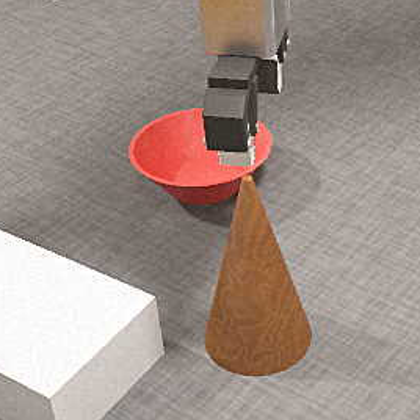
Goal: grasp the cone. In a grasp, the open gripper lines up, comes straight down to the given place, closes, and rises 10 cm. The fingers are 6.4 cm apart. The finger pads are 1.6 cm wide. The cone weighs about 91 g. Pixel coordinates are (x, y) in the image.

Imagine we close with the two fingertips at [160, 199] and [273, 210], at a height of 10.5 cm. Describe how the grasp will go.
It's held firmly, and lifts cleanly.
